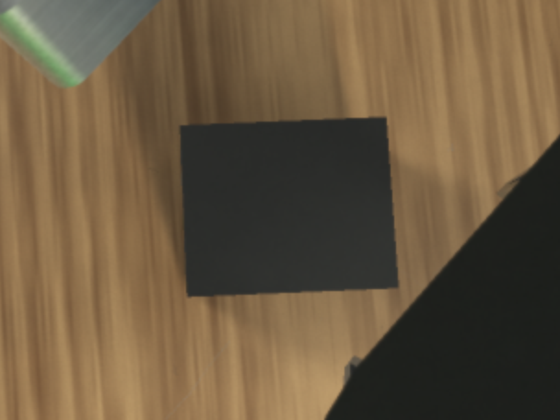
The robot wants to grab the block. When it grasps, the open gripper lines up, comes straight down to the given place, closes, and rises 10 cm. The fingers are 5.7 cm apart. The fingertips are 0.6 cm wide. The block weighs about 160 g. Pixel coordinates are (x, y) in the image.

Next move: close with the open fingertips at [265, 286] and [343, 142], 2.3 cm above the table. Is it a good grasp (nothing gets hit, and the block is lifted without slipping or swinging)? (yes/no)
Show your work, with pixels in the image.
Way in: a finger hits the block at [281, 293].
Answer: no
